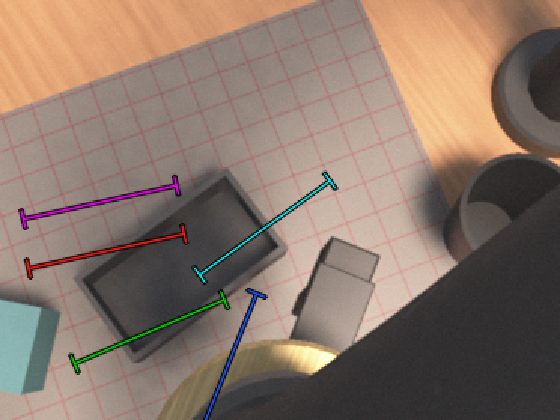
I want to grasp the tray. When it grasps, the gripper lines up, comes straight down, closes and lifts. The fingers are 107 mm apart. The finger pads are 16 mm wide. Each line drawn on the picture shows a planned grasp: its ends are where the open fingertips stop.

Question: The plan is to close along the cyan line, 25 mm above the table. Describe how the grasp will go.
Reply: It's held firmly, and lifts cleanly.
